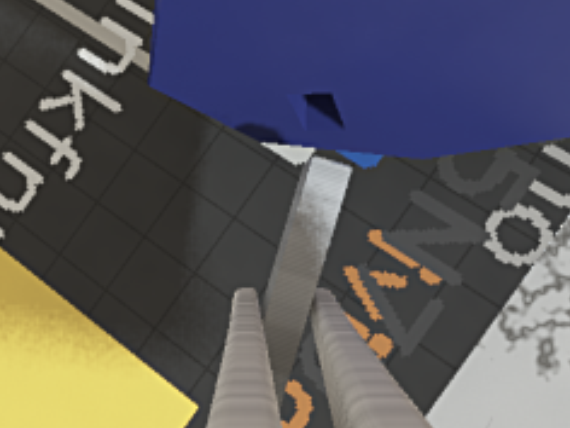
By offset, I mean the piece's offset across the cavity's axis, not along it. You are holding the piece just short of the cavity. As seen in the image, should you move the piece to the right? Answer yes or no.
No
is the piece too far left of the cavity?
no
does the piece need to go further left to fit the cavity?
yes
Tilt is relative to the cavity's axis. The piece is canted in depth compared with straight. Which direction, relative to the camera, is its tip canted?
Toward the camera
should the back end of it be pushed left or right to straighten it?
right
